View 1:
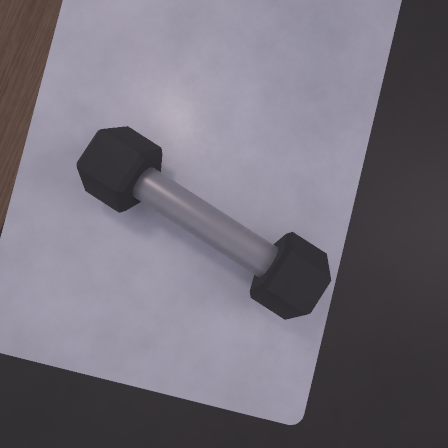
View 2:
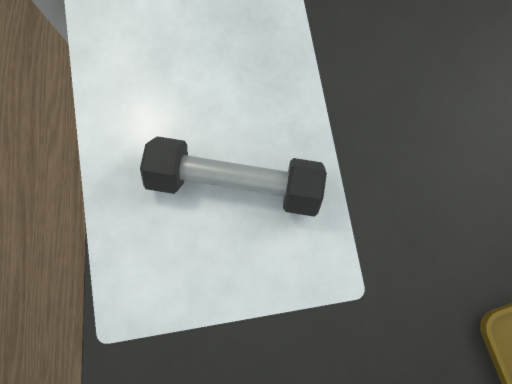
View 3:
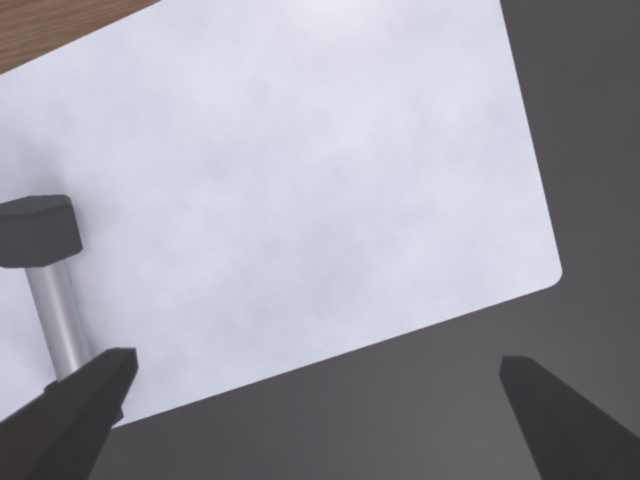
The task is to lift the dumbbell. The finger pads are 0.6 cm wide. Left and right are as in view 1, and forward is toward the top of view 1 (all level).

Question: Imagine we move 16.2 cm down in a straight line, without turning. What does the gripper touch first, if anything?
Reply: Nothing
